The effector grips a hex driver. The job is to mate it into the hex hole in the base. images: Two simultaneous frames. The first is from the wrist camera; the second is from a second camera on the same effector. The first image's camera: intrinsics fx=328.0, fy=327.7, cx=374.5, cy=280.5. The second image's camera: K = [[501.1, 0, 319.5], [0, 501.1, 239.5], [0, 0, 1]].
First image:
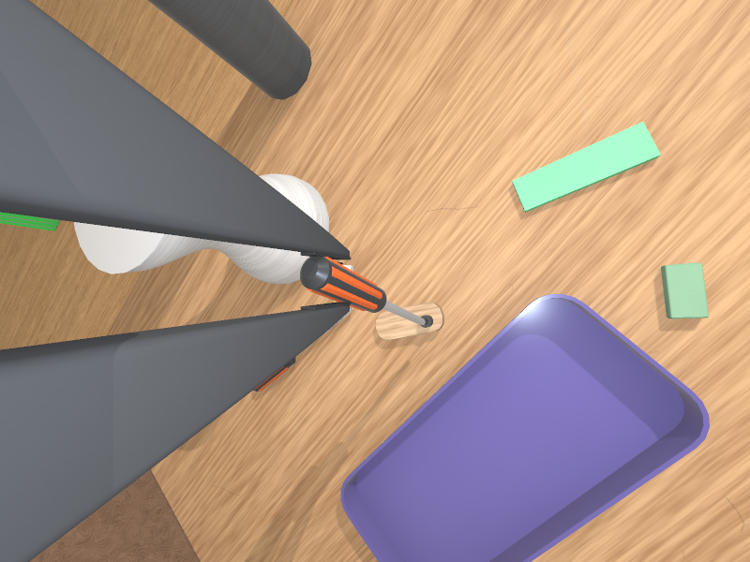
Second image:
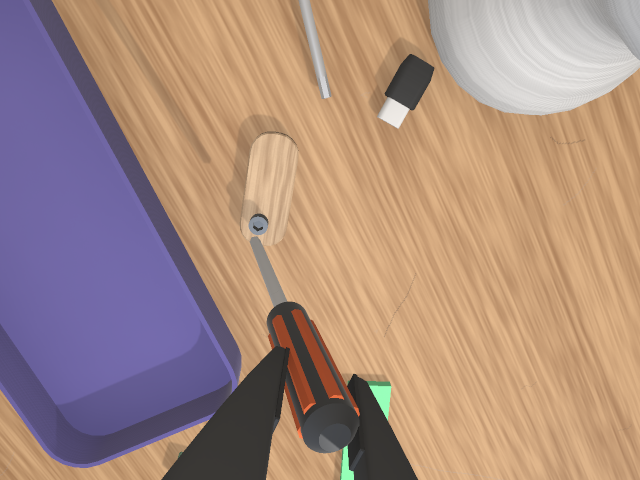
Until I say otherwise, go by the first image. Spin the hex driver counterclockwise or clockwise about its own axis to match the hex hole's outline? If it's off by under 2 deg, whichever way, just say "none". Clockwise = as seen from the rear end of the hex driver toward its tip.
Counterclockwise
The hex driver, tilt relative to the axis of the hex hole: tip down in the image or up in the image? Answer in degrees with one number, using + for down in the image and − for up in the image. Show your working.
Tip at [422, 322]
50 mm back along its center line: [397, 310]
If it were straight, that would be at [398, 327]
The difference has a component of 17.2 px up in the image
At about 1.7 px/mm, that's 17.2 / 1.7 = 10.1 mm
Its rear end leans asin(10.1 / 50) = 12° that way, so its tip points down in the image
Answer: 12
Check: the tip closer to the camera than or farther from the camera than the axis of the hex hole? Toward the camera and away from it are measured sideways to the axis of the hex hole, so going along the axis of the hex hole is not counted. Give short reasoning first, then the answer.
The first image: tip at [422, 322], hex hole at [425, 321]
The second image: tip at [254, 240], hex hole at [258, 226]
Let g be the gap along the axis, d the offset away from the first image's camera, and s the offset downward in the first image
s ≈ 0.1 mm
In the first image it looks 1.9 mm out along the axis: 0.28 g + 0.96 d = 1.9
In the second image it looks 7.1 mm out along the axis: 0.26 g - 0.96 d + 0.13 s = 7.1
Solving: g = 16.6 mm, d = -2.9 mm
Answer: Closer
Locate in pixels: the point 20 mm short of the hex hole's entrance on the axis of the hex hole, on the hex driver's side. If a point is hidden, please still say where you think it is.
[417, 323]
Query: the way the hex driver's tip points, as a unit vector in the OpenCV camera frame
[0.43, 0.25, 0.87]
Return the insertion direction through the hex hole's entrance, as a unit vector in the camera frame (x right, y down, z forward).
[0.41, 0.05, 0.91]
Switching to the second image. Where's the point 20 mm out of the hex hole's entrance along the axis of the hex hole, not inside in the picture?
[255, 236]
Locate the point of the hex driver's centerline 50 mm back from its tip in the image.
[271, 282]
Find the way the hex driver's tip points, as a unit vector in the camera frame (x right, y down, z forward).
[-0.25, -0.31, 0.92]
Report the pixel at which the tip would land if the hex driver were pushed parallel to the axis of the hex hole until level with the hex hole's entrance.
[257, 231]
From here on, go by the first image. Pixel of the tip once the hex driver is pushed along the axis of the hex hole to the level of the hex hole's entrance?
[428, 320]
